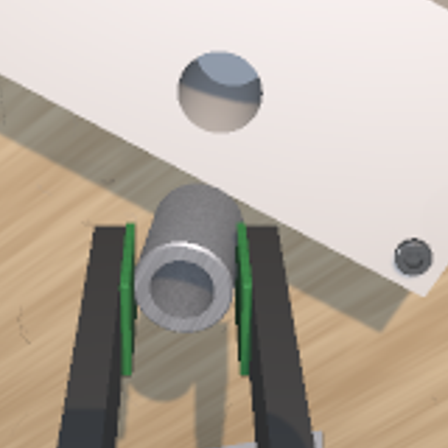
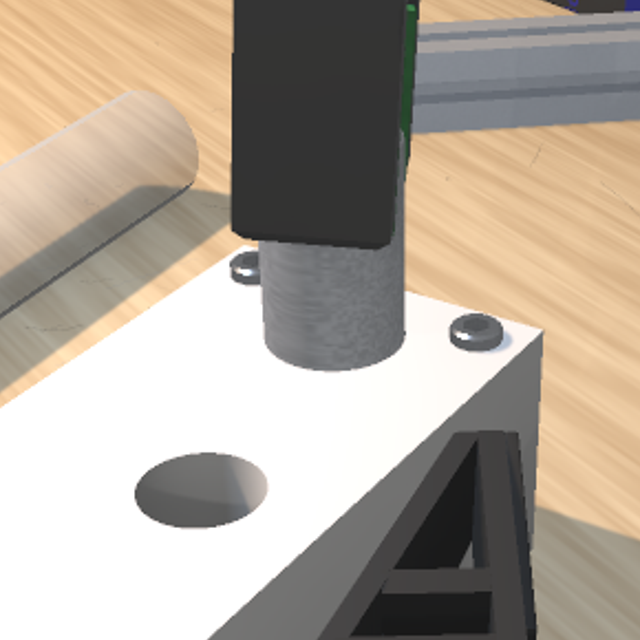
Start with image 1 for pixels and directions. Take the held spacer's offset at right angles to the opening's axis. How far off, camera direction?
13.5 mm too far from the camera.
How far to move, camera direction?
13.5 mm toward the camera.
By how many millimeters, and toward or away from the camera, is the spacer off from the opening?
13.5 mm away from the camera.
